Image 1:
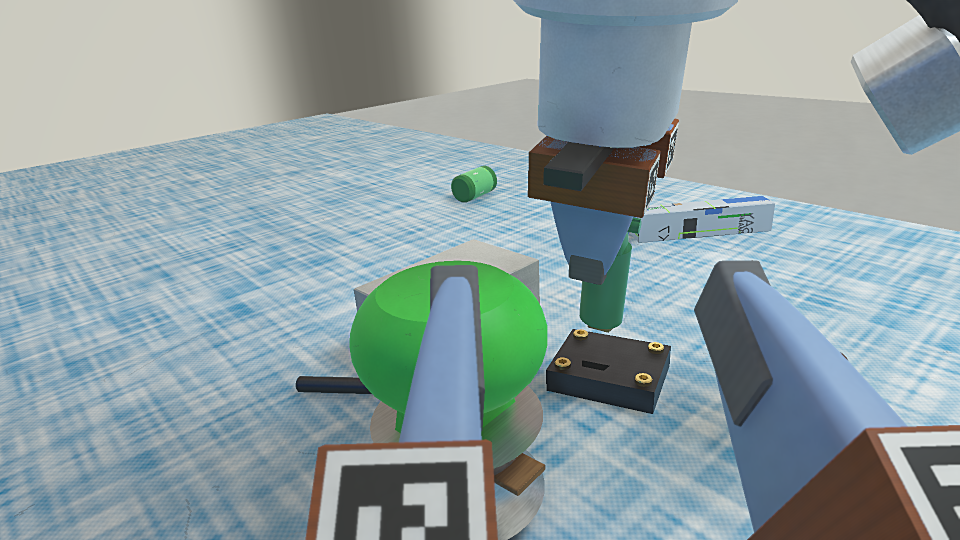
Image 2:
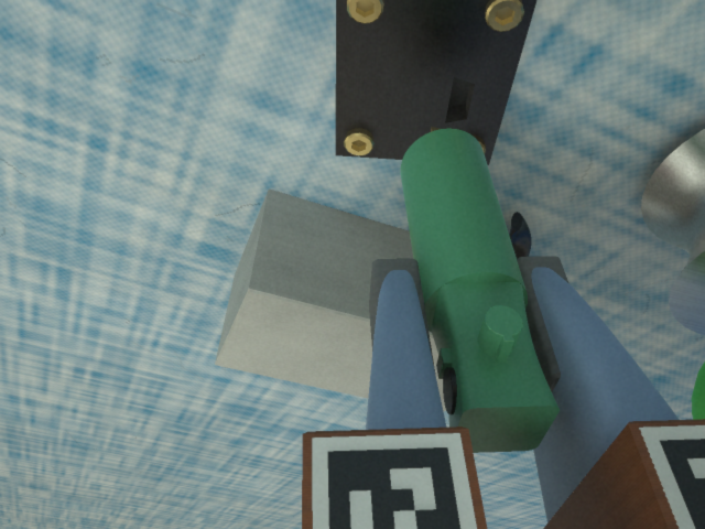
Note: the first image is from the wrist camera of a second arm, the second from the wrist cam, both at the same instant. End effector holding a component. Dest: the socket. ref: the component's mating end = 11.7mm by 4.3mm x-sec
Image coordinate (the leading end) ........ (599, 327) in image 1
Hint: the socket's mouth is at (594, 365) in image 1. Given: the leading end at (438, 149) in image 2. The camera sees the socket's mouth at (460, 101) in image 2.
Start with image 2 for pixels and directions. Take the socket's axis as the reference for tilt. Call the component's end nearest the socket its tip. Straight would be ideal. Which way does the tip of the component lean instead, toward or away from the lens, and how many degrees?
Away from the lens, 4°

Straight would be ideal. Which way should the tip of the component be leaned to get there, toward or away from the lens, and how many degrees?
Toward the lens, 4°

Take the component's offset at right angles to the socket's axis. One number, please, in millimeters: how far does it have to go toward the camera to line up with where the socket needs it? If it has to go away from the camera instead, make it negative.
-1.4 mm

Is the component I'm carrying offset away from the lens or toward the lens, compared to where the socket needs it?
It's offset toward the lens.

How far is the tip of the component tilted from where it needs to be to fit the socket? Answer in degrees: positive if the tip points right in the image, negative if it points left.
-7°

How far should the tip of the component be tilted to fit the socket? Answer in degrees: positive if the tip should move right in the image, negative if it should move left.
+7°
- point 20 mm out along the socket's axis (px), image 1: (595, 324)
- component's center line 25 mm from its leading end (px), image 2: (459, 241)
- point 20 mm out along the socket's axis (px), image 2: (464, 168)
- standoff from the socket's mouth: 15.8 mm
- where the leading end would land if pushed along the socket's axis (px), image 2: (436, 98)
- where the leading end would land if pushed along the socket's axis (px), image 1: (598, 359)

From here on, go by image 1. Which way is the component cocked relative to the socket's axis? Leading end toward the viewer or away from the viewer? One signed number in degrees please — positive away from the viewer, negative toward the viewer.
7

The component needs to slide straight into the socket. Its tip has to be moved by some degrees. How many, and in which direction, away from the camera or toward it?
7 degrees, toward the camera.
